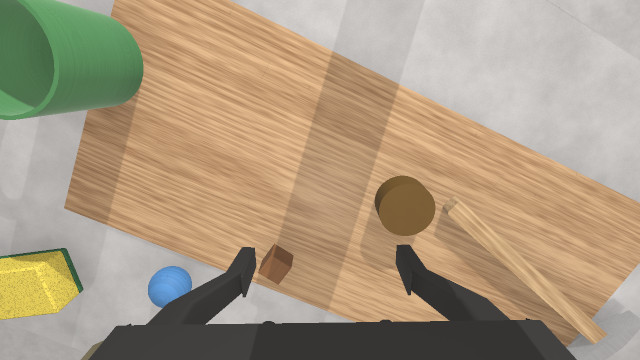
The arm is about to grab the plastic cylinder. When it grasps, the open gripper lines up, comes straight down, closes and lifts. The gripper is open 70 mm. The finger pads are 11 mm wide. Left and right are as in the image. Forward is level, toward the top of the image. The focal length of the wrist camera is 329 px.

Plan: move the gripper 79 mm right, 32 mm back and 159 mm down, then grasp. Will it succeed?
Yes

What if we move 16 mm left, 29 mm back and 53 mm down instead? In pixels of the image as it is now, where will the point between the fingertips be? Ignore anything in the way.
[300, 253]

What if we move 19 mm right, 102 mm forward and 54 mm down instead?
[359, 46]
